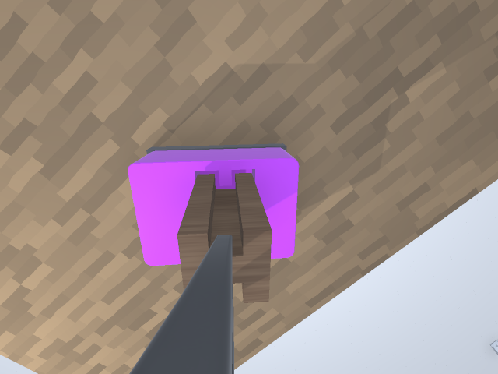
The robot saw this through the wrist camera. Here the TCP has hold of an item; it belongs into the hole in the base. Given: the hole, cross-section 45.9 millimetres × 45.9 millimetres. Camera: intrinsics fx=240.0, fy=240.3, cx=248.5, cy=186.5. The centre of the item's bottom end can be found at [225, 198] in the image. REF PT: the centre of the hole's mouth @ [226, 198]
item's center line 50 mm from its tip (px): [226, 232]
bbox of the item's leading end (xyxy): [198, 173, 251, 221]
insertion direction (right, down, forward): [-0.08, -0.32, 0.94]
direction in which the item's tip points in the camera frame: [-0.10, -0.36, 0.93]
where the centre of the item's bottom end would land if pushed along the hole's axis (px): [225, 197]
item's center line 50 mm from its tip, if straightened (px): [224, 229]

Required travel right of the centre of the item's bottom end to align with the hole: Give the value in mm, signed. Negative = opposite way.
0.6

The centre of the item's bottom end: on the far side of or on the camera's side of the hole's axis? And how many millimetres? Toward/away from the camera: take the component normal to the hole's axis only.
camera's side, 1.1 mm

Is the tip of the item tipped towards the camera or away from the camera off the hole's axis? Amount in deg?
towards, 2.1°

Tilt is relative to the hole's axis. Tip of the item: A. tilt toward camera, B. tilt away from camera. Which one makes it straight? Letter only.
B
